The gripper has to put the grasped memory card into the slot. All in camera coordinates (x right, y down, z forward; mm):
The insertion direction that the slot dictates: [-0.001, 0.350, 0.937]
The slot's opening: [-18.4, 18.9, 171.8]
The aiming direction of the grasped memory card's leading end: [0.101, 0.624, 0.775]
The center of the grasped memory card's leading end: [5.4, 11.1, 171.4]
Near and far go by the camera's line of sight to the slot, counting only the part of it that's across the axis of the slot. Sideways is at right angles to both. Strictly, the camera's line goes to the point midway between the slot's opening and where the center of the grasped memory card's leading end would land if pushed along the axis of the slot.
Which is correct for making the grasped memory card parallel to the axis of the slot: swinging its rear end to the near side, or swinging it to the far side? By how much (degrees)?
19 deg to the near side

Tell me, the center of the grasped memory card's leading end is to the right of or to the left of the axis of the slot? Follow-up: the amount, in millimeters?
24.5 mm right

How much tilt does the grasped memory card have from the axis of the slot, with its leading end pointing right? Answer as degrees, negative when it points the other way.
3

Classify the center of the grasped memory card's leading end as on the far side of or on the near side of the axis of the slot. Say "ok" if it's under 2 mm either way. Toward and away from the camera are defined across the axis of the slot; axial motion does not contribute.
far side
